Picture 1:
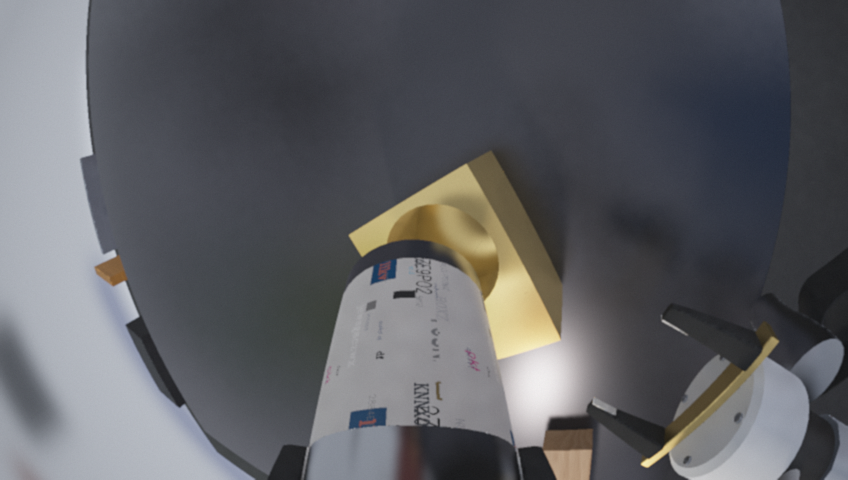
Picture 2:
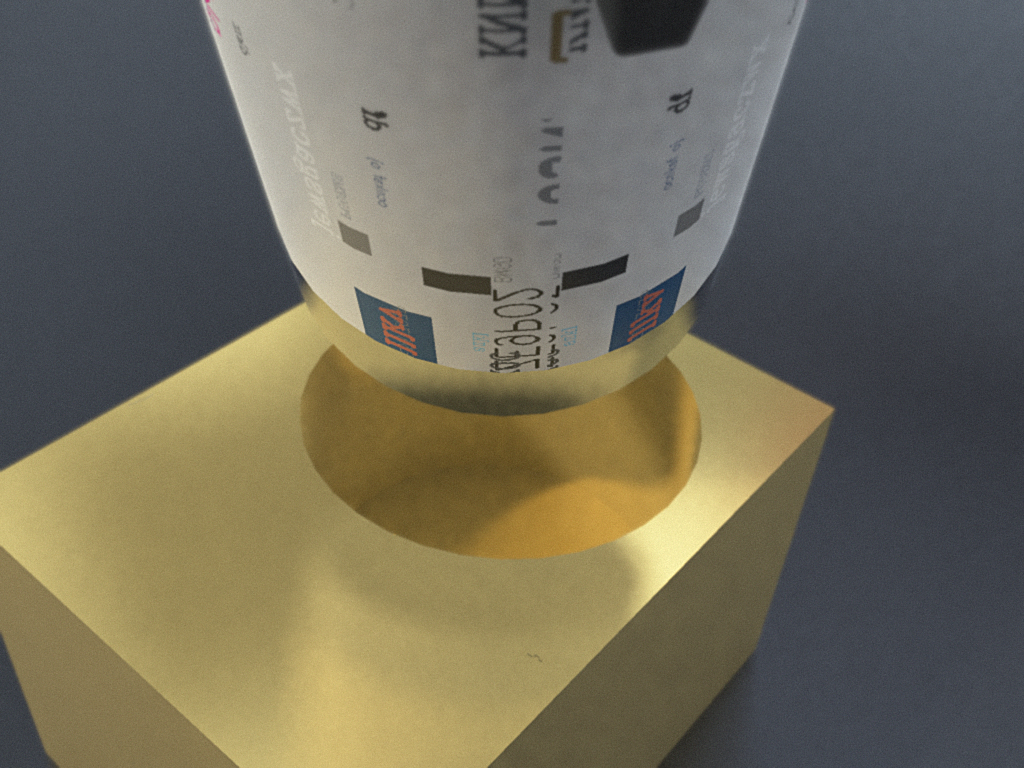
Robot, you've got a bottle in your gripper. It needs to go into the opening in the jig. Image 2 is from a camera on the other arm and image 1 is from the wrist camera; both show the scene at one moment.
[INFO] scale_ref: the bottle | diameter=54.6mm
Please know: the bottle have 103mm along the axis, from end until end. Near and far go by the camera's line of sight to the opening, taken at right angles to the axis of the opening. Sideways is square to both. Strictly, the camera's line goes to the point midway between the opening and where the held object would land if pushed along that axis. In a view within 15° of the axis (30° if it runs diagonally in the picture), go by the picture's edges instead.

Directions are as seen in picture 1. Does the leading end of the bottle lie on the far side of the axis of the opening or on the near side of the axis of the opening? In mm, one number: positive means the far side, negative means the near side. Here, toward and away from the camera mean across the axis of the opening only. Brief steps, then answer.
Picture 1: leading end at (413, 293), opening at (439, 262)
Picture 2: leading end at (506, 227), opening at (502, 406)
Let g be the gap along the axis, d the offset away from picture 1's camera, and s the offset to the right in picture 1
s ≈ -0.3 mm
In picture 1 it looks 16.7 mm out along the axis: 0.52 g + 0.85 d = 16.7
In picture 2 it looks 22.9 mm out along the axis: 0.75 g + 0.17 d - 0.64 s = 22.9
Solving: g = 30.0 mm, d = 1.3 mm
Final answer: 1.3
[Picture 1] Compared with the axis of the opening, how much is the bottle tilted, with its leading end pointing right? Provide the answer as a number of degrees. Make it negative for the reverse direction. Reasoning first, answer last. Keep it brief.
Leading end at (413, 293)
50 mm back along its center line: (412, 399)
If it were straight, that would be at (347, 371)
The difference has a component of 68.4 px right
At about 3.32 px/mm, that's 68.4 / 3.32 = 20.6 mm
Its rear end leans asin(20.6 / 50) = 24° that way, so its leading end points left
Final answer: -24
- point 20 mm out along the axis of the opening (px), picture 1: (424, 281)
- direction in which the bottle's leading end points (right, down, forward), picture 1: [-0.01, -0.51, 0.86]
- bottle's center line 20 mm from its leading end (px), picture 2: (505, 127)
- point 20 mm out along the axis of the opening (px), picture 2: (510, 293)
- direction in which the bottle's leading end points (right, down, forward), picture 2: [0.00, 0.43, 0.90]
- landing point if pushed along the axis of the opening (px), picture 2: (493, 402)
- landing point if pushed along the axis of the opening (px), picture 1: (437, 264)
